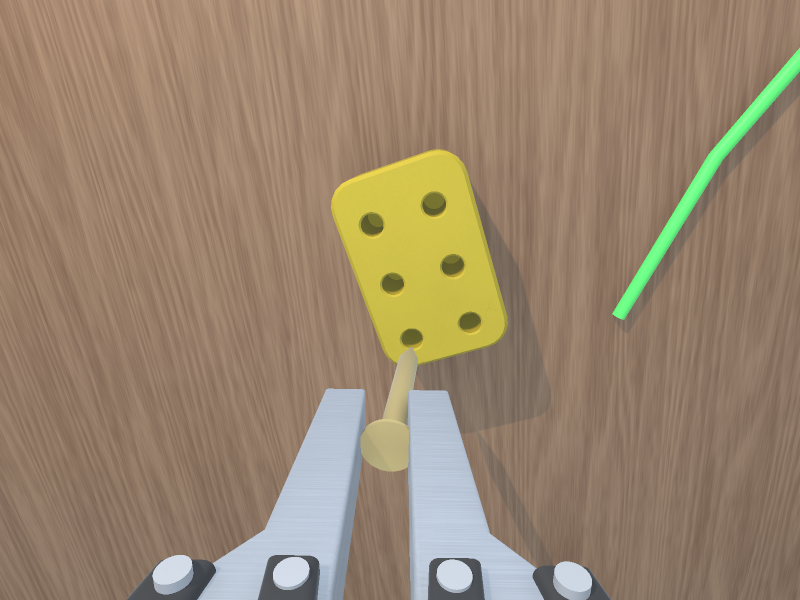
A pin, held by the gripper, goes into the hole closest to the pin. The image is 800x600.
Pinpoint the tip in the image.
(411, 348)

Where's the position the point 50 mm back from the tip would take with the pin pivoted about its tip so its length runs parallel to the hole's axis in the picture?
(401, 444)

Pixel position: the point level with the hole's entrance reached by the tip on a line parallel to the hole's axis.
(411, 342)

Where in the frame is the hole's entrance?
(412, 339)

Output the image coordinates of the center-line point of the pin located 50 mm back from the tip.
(389, 443)

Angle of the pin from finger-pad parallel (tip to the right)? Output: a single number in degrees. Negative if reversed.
6.7

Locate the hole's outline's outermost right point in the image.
(422, 340)

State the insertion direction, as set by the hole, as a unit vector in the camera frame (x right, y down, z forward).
[0.07, -0.33, 0.94]

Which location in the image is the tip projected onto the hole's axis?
(411, 344)

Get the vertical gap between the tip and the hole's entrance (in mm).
4.1 mm

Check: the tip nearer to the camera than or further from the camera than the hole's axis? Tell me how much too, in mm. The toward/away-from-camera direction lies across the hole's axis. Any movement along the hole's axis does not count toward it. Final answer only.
further, 1.1 mm

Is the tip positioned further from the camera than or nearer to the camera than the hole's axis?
further

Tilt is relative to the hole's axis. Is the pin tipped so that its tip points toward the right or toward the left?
Its tip points toward the right.

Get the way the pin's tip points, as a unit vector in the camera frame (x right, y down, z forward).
[0.12, -0.33, 0.94]
